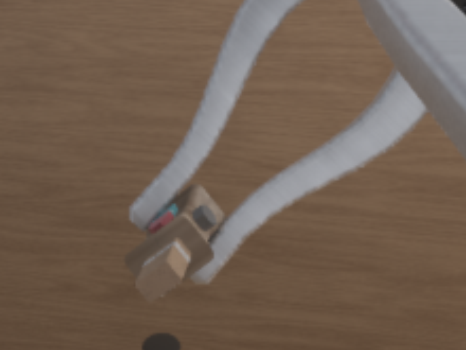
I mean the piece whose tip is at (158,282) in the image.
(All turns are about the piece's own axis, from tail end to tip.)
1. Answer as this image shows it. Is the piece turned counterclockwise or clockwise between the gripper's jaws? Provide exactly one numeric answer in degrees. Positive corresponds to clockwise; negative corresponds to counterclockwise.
+8
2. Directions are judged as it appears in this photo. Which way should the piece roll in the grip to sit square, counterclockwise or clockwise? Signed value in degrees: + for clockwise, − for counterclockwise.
-8
